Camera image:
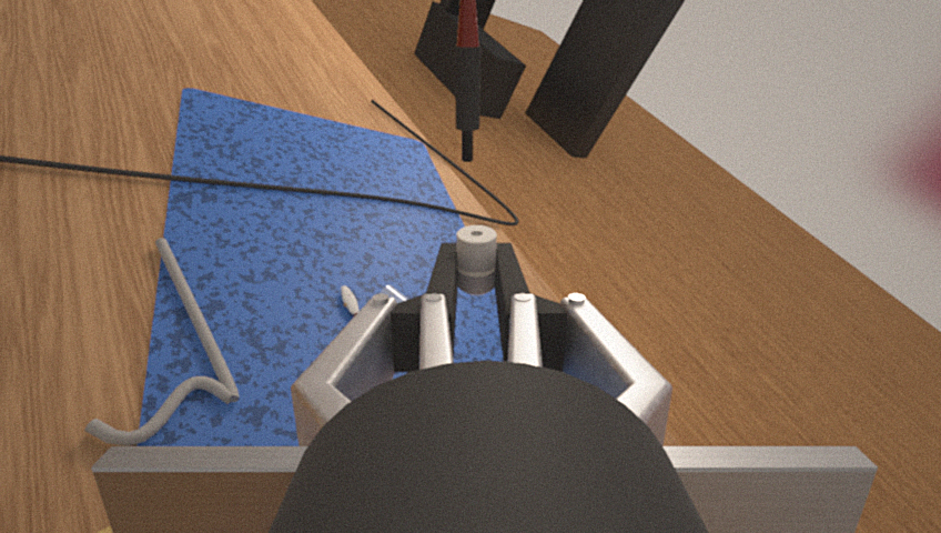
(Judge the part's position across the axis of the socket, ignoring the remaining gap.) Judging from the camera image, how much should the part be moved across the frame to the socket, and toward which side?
3.3 mm toward the right

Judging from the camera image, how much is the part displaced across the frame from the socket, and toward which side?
3.3 mm toward the left

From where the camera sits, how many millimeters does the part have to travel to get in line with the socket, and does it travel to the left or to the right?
3.3 mm, to the right

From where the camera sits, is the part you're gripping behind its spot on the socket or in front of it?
Behind

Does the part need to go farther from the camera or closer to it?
Closer to the camera, by 2.7 mm.

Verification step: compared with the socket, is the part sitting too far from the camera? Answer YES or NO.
YES
